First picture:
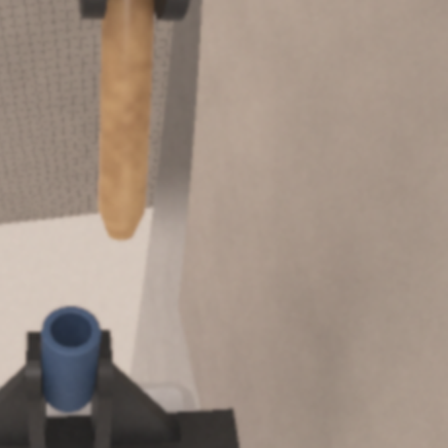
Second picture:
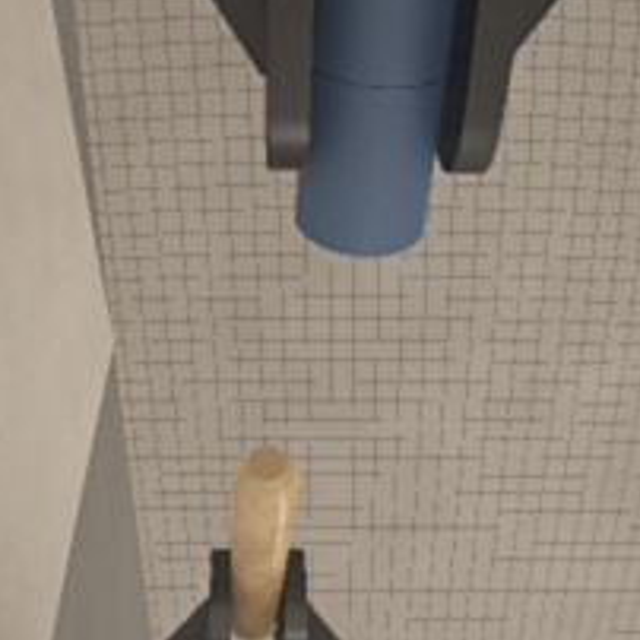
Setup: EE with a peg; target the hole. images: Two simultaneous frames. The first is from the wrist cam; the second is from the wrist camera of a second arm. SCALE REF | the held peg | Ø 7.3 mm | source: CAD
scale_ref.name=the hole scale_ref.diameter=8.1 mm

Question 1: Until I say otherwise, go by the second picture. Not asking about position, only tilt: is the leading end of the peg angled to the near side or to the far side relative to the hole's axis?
Near side

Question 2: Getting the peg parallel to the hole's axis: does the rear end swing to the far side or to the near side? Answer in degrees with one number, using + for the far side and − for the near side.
-21

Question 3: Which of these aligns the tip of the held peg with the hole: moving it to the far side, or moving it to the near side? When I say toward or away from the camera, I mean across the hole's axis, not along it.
Far side

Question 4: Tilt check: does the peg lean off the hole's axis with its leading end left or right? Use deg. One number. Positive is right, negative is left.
2

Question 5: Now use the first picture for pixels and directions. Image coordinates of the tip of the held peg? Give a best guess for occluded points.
(120, 234)

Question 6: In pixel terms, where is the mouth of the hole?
(71, 329)

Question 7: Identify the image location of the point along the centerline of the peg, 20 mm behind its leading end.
(125, 111)

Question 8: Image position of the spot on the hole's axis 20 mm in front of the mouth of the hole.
(74, 264)

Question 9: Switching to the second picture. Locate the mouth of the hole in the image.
(359, 224)

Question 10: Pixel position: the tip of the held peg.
(267, 463)

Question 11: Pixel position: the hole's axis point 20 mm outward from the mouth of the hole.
(340, 391)

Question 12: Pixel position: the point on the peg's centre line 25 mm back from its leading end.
(260, 542)

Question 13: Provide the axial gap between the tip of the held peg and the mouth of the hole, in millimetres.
29.1

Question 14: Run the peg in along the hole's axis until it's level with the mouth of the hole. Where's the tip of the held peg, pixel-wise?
(280, 229)

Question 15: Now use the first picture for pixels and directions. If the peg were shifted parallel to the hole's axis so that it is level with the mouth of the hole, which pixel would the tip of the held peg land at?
(107, 334)

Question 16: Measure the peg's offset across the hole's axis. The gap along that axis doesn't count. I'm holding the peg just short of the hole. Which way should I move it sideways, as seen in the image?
Left.

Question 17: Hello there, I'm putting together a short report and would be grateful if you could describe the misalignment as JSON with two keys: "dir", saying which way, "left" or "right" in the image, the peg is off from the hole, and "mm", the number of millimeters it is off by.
{"dir": "right", "mm": 7.1}

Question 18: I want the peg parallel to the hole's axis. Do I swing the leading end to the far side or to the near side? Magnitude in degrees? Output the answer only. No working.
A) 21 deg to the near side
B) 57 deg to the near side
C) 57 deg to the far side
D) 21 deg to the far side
D

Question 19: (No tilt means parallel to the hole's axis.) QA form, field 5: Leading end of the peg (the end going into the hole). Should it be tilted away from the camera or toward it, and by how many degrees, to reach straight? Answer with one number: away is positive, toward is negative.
21°
